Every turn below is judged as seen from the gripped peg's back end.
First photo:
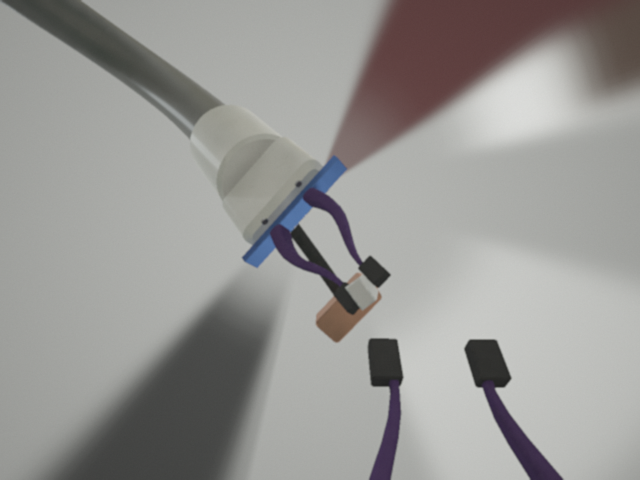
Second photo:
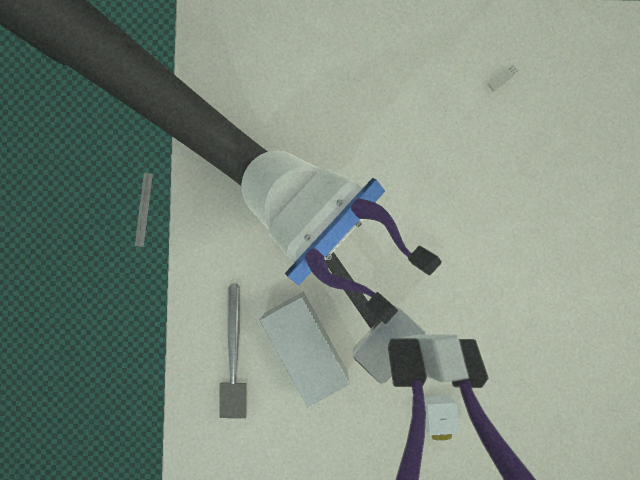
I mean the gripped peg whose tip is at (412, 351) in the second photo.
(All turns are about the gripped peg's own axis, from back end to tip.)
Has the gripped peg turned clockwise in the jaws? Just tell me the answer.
No
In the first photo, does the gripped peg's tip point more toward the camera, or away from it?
Toward
